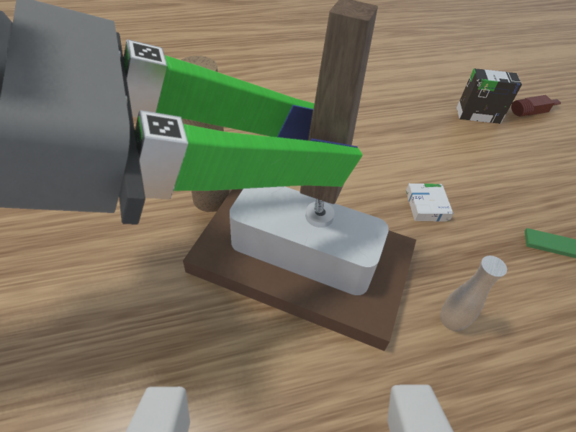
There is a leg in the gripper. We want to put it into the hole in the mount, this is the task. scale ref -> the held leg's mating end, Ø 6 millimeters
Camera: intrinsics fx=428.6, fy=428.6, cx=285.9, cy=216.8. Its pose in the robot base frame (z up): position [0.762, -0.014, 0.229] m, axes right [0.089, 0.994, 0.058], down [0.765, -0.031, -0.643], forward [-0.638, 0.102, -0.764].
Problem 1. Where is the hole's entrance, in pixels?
[320, 211]

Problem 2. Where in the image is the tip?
[318, 209]

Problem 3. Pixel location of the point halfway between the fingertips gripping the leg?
[337, 146]

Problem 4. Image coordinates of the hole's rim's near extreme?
[319, 215]

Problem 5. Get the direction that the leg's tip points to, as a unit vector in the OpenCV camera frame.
[-0.06, 0.66, 0.74]

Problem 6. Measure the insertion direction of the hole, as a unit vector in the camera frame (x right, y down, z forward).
[-0.06, 0.64, 0.76]

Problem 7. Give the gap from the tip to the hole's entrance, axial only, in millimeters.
2 mm

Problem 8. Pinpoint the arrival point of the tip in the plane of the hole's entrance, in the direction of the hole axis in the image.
[318, 211]

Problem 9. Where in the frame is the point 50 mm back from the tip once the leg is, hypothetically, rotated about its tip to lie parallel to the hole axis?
[328, 151]

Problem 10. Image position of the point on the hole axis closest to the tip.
[320, 209]

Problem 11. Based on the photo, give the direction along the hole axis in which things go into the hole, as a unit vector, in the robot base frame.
[0.00, 0.00, -1.00]

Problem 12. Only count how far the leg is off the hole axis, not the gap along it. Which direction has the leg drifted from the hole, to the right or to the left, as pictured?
It has drifted to the left.

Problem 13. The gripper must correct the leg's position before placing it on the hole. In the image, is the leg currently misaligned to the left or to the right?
To the left

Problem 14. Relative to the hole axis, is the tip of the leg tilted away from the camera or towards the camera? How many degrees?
towards, 2°

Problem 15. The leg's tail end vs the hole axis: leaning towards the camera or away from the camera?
away

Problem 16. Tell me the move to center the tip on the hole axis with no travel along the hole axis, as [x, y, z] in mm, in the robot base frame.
[0.3, 1.3, 0.0]

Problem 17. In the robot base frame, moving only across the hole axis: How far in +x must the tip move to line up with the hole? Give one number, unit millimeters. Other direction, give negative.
0

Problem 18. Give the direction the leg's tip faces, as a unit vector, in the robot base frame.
[0.03, -0.01, -1.00]
